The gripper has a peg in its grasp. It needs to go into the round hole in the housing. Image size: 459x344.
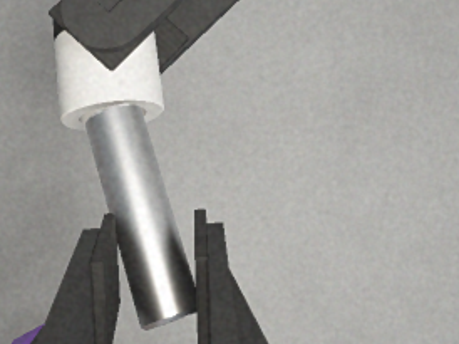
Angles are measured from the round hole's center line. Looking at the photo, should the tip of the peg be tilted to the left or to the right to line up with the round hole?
To the right.

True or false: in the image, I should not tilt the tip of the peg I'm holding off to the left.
True

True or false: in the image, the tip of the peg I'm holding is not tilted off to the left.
False

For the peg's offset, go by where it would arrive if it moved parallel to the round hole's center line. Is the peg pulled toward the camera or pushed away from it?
pulled

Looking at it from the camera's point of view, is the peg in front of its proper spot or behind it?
front

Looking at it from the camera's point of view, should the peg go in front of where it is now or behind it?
behind
